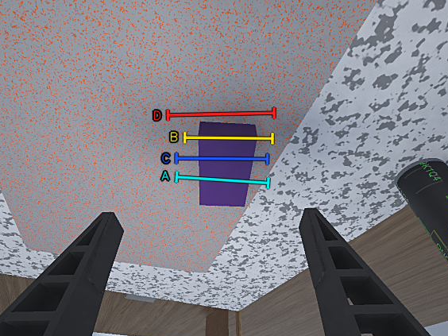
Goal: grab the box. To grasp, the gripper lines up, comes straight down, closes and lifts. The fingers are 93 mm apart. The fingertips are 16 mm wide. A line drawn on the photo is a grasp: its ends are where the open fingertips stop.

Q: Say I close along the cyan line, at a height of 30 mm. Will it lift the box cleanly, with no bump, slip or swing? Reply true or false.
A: false
